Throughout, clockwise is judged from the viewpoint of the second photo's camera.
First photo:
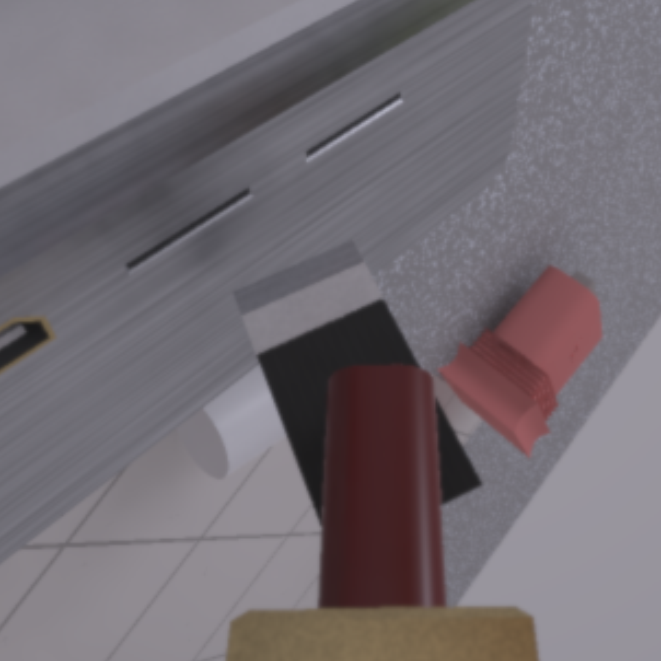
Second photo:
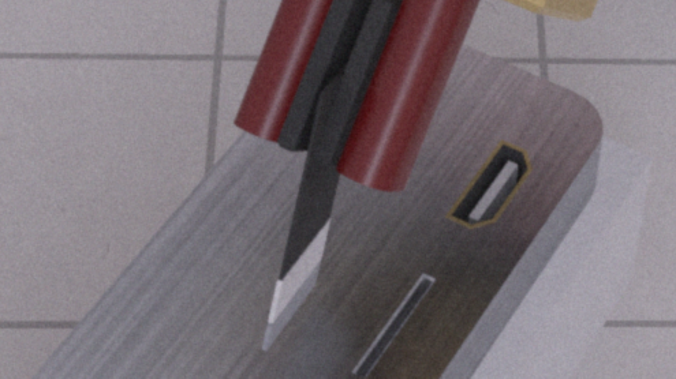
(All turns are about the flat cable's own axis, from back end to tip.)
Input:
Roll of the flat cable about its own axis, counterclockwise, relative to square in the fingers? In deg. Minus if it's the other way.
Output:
9
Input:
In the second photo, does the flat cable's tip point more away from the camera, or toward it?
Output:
Away
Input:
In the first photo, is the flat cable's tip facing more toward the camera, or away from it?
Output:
Away
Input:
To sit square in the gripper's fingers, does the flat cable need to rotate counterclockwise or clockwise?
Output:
Clockwise
